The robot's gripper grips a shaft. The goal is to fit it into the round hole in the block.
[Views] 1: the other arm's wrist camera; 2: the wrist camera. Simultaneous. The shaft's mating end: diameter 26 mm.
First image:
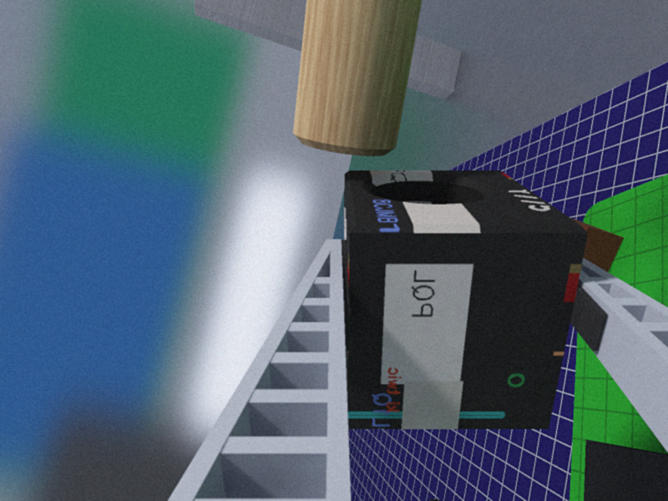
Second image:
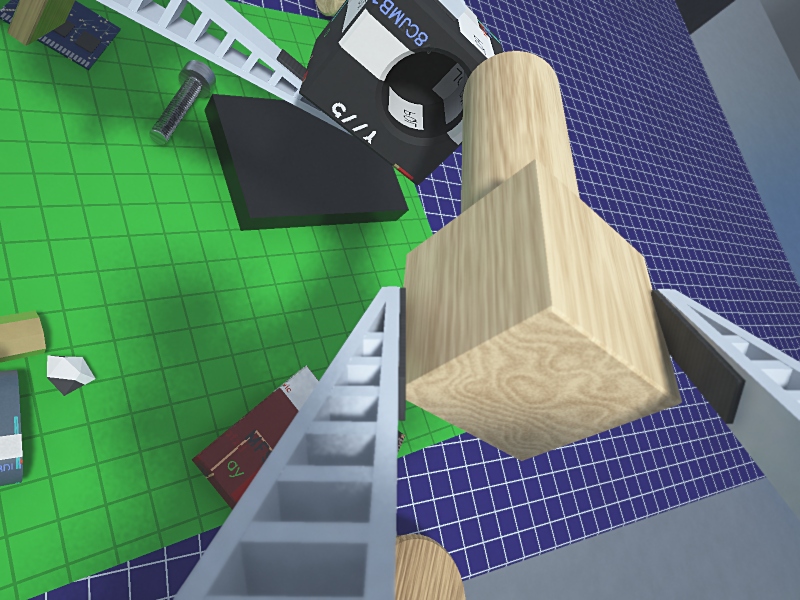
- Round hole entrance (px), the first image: (426, 186)
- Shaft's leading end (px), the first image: (343, 147)
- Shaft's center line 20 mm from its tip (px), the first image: (355, 62)
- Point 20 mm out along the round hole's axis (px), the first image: (432, 95)
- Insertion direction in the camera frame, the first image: [0.00, 0.93, 0.37]
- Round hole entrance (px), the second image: (426, 99)
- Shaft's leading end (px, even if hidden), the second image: (510, 93)
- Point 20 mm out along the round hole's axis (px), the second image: (427, 131)
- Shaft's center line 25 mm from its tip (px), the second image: (514, 146)
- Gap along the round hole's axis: 6.6 mm
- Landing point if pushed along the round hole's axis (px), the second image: (507, 83)
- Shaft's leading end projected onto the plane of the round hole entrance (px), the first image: (343, 173)
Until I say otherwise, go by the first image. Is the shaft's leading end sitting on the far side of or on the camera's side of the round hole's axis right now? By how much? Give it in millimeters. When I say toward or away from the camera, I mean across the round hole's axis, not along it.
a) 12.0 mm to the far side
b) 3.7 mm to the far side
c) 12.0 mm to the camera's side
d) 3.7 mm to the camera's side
a
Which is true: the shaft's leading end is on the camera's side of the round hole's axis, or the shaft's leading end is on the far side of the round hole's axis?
Far side
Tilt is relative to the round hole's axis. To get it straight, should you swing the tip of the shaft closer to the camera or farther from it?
farther
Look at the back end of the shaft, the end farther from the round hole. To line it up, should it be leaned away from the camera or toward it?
Toward it
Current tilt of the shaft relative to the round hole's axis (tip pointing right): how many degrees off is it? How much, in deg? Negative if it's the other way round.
-8
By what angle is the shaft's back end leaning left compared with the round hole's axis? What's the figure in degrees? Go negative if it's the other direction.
-8
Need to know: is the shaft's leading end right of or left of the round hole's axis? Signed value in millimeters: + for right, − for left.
-20.2
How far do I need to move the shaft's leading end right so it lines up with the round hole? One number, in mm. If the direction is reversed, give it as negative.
20.2
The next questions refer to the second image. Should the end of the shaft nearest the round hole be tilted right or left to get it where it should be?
left
